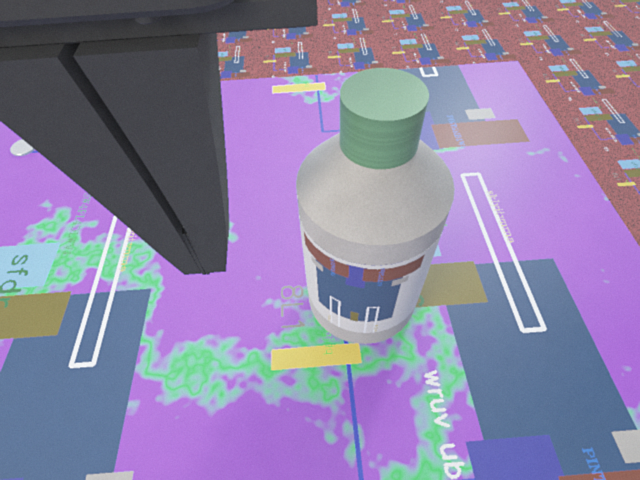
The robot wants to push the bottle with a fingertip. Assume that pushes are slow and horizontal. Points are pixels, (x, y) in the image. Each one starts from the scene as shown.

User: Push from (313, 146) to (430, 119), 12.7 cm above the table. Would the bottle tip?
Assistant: Yes

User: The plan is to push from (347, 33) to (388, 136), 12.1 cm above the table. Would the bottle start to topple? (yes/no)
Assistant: yes
